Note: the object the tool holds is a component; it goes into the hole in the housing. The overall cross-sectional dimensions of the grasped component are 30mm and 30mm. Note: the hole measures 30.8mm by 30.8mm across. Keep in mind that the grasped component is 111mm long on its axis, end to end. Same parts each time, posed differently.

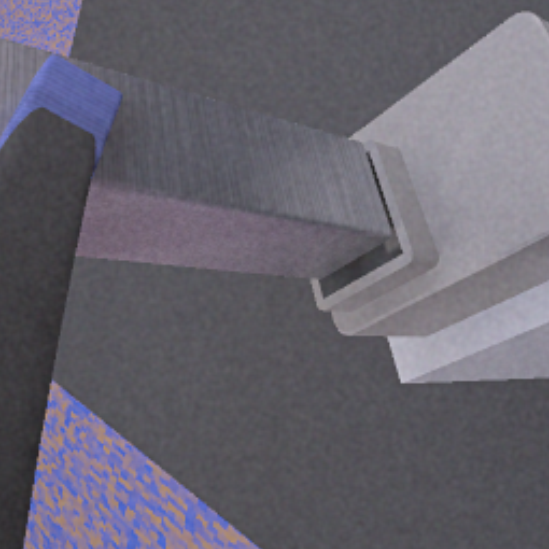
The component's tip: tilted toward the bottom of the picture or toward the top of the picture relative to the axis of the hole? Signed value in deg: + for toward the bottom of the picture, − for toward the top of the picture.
0

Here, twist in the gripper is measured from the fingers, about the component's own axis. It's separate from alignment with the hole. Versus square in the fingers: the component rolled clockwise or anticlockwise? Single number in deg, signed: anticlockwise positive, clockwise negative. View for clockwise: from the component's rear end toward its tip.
0

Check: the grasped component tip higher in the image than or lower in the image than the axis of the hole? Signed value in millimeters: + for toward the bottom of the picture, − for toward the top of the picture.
-4

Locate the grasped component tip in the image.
(338, 210)

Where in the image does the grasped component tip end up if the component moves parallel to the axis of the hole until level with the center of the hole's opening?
(343, 210)

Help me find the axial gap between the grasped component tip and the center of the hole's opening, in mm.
2

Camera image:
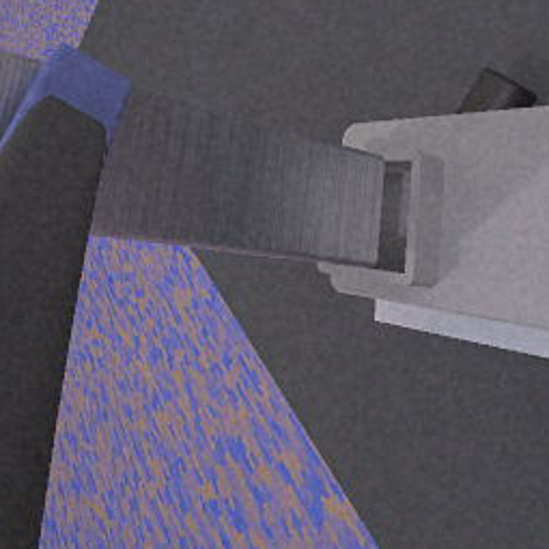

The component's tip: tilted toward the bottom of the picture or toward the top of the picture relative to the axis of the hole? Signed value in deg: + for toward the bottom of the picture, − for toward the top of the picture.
0

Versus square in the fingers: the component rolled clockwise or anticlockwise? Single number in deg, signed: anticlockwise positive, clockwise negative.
-28

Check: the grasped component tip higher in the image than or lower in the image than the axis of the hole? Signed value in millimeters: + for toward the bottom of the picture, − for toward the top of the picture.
0

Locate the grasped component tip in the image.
(340, 209)

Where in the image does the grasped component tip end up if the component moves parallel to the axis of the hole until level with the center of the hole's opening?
(366, 214)

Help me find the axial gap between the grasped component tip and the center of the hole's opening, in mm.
11

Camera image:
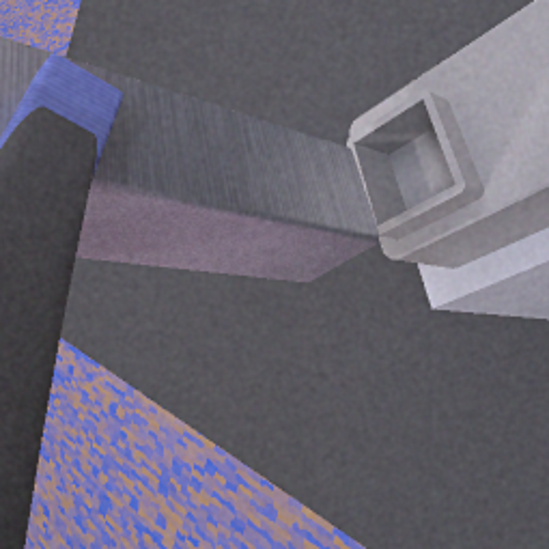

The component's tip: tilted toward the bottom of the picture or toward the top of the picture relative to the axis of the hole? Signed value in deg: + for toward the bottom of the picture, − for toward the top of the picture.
0

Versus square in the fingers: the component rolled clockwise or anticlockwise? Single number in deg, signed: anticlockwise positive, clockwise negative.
0

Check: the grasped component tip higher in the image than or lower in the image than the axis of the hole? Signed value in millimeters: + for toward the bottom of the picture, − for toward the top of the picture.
21

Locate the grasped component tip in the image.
(326, 214)

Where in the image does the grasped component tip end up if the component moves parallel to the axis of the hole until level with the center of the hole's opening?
(389, 227)

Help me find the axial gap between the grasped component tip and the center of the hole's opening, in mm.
29

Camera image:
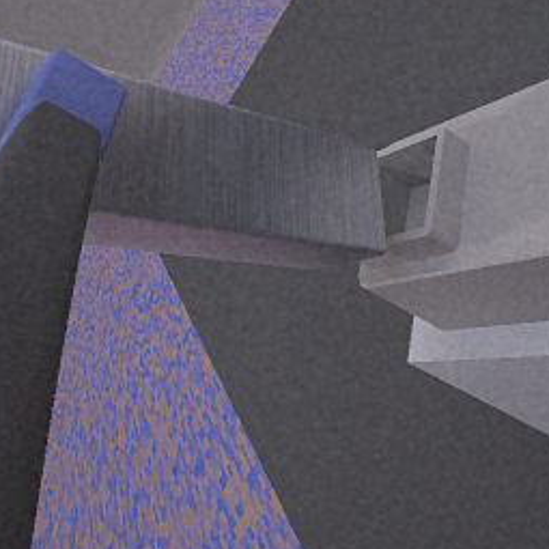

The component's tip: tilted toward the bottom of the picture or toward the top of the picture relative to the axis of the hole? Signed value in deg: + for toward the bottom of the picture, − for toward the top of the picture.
-13

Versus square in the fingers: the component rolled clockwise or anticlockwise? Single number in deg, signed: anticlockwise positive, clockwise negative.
-15

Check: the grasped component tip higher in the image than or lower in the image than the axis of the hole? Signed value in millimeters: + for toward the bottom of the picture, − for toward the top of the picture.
13

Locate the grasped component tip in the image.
(340, 208)

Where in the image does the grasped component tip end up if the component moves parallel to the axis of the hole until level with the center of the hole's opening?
(387, 236)

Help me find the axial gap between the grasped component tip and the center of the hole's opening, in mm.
18

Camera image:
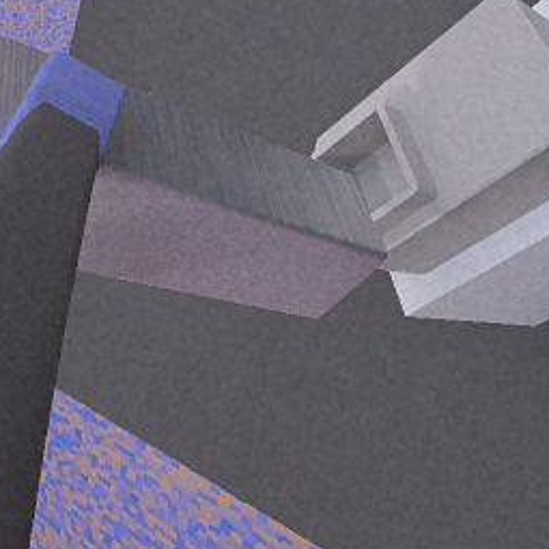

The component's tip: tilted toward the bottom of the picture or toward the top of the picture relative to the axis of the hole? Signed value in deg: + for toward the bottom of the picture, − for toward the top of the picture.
5

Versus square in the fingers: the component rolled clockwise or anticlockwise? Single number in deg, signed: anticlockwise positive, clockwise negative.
11

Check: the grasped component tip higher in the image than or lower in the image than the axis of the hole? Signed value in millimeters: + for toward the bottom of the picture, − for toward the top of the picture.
23

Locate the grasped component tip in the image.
(332, 243)

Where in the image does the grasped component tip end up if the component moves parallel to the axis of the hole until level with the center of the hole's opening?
(396, 254)

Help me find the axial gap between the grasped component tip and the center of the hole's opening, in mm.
29

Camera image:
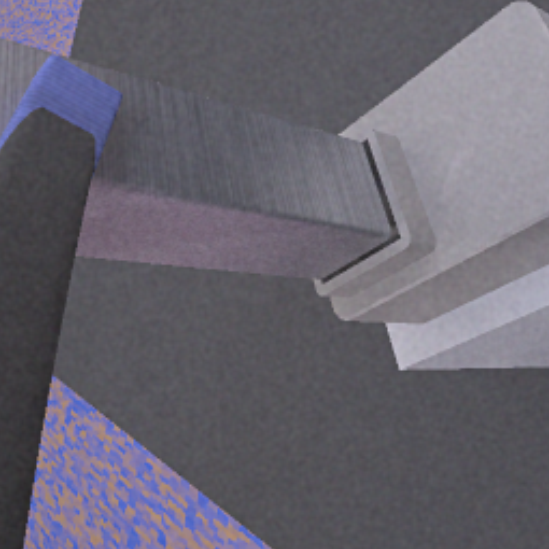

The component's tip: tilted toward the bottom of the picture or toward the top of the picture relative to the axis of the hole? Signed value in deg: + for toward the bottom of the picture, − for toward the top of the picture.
0

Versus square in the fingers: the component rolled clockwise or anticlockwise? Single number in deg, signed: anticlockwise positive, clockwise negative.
0

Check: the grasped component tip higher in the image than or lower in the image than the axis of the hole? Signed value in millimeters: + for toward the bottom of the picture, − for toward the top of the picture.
0

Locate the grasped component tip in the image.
(338, 210)

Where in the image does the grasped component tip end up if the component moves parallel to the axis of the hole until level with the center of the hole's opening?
(344, 211)

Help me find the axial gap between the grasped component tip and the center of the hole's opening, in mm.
3

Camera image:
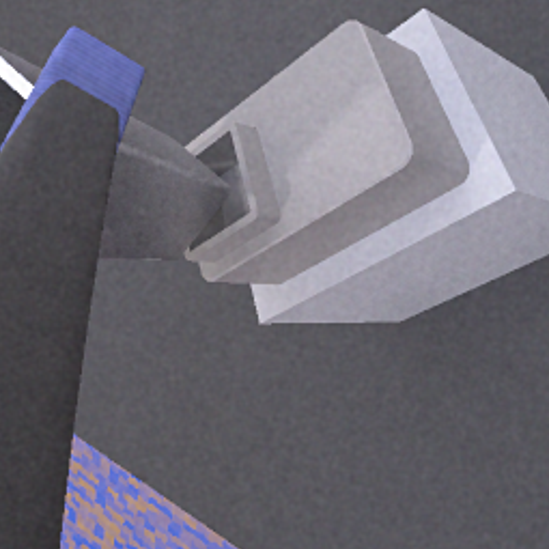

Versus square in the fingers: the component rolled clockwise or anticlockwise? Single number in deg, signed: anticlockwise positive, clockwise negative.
22

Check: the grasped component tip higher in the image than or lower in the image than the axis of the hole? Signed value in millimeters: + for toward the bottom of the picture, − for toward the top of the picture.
4

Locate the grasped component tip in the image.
(172, 197)

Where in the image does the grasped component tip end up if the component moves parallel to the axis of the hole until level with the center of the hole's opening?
(197, 201)

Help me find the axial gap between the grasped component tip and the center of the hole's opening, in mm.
11
